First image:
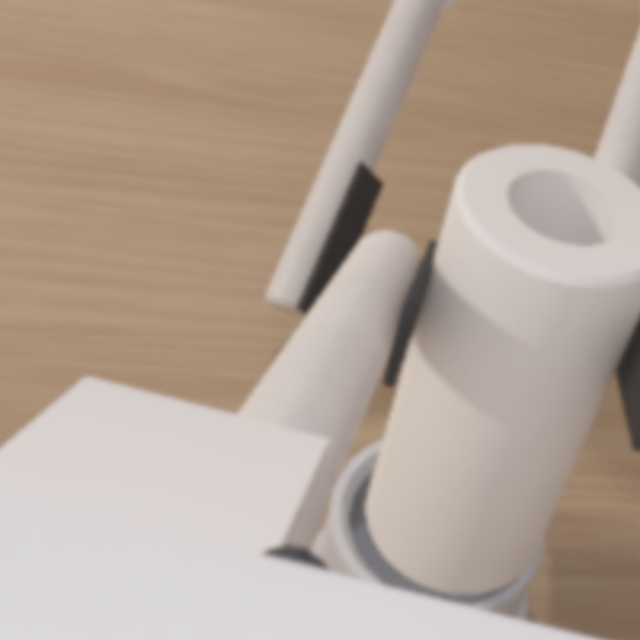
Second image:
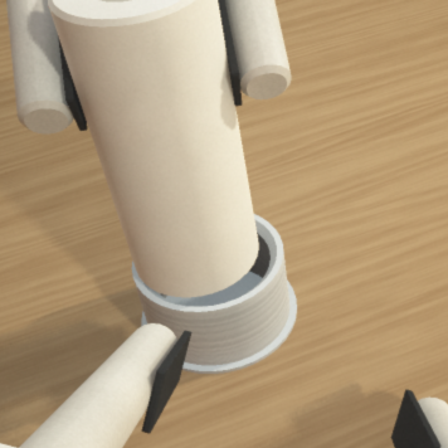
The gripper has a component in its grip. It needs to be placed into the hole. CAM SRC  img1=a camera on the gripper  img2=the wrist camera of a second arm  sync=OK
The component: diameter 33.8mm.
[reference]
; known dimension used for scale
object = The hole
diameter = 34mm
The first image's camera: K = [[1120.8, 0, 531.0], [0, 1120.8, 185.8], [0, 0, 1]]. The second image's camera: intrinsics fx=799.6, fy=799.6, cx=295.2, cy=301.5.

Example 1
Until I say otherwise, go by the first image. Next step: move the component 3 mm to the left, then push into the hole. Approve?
Yes. It's already straight, so go ahead.
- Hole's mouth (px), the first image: x=439, y=516
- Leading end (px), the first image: x=454, y=515
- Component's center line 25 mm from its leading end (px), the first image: x=485, y=427
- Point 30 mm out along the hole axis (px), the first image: x=472, y=412
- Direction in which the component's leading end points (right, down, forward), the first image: [-0.26, 0.79, 0.56]
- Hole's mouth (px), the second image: x=207, y=256
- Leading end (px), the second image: x=196, y=252
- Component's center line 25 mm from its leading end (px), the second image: x=178, y=178
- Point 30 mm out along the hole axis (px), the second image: x=188, y=166
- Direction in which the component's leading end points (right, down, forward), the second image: [0.09, 0.68, 0.73]
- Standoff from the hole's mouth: 2 mm
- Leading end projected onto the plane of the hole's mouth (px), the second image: x=197, y=257
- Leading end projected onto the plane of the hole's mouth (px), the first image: x=452, y=521

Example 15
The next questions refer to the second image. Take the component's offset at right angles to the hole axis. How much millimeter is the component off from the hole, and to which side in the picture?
3 mm to the left

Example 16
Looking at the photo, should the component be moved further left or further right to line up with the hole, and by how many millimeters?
Further right, 3 mm
